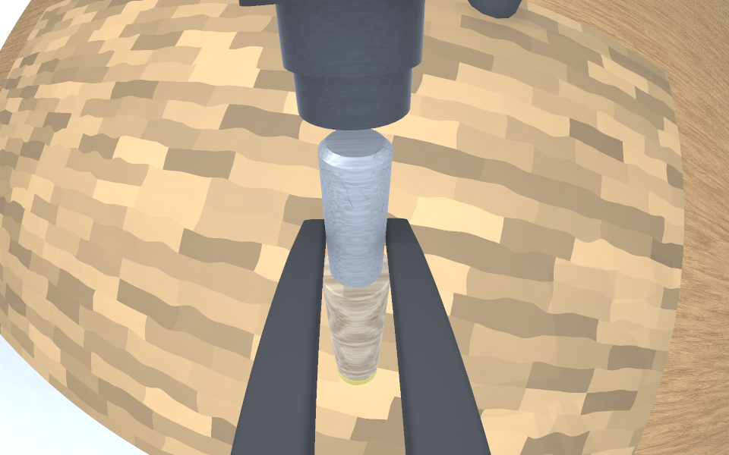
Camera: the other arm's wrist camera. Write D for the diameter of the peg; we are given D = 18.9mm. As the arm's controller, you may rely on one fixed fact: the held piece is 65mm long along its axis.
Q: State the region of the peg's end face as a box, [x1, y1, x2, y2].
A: [325, 126, 385, 157]
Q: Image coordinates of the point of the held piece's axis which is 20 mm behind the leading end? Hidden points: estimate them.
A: [351, 26]
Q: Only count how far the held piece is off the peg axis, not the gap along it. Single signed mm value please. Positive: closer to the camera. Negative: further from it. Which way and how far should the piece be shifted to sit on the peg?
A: 5
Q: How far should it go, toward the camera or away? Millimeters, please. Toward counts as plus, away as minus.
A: +5 mm
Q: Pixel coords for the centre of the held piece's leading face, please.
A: [354, 105]
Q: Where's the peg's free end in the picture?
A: [355, 140]
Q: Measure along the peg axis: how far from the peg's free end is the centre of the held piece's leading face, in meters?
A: 0.008 m
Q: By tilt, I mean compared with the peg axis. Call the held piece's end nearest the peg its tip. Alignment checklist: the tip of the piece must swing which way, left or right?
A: left
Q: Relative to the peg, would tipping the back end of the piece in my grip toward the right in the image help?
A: Yes
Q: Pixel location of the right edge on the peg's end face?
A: [385, 140]
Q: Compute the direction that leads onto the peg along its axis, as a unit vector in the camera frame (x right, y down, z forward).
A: [-0.02, 0.69, 0.72]
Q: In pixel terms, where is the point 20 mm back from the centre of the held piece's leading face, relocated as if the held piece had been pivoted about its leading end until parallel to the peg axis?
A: [354, 26]
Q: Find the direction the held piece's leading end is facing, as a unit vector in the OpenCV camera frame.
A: [0.02, 0.70, 0.71]
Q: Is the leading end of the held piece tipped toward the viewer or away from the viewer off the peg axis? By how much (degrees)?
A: Toward, 1°
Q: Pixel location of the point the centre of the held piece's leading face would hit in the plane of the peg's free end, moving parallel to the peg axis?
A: [354, 131]
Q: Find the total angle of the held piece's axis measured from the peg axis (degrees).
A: 2°
